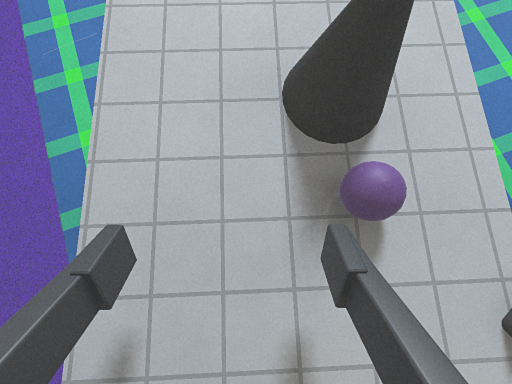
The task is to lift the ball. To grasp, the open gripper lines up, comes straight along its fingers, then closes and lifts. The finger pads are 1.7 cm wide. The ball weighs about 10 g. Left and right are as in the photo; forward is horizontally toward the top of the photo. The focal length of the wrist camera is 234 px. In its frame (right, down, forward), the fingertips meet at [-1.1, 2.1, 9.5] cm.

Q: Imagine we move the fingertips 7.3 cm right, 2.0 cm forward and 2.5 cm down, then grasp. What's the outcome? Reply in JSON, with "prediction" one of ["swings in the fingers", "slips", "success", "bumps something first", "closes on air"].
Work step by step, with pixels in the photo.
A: Open fingertips: [297, 204] and [442, 203]
Their height above the table: 1.4 cm
Way in: clear.
The fingers overlap it by 1.2 cm from their tips.
Width at the pads: 2.9 cm
Once gripped, the pads press on it about 15° from head-on.
Weight: about 10 g
Center of mass: [371, 191]
The pads can hold that.
Answer: {"prediction": "success"}

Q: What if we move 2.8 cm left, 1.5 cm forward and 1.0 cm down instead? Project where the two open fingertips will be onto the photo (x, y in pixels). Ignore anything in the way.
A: [83, 209] and [253, 209]

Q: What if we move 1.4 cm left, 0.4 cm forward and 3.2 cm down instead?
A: [135, 234] and [279, 234]
